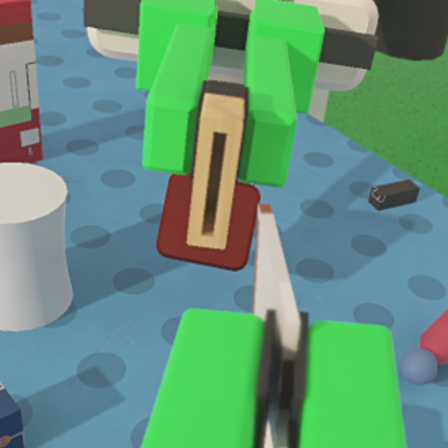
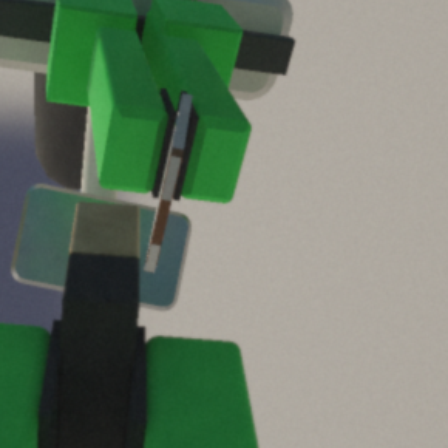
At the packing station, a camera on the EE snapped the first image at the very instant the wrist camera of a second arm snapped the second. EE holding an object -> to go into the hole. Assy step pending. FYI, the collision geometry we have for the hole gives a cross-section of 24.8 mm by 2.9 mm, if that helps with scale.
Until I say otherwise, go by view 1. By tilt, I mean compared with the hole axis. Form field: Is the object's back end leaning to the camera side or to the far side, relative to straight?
The back end leans 2° to the far side.
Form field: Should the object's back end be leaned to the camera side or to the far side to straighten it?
The back end should be leaned 2° to the camera side.
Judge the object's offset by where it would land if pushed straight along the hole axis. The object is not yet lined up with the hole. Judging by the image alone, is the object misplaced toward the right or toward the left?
Toward the right
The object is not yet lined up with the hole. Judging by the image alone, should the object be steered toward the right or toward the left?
Toward the left
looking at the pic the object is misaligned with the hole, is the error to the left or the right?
to the right
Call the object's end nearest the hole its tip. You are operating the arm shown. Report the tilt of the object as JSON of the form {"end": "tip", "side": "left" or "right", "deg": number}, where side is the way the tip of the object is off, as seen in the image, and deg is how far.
{"end": "tip", "side": "left", "deg": 6}
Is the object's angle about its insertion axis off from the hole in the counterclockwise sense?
Yes.
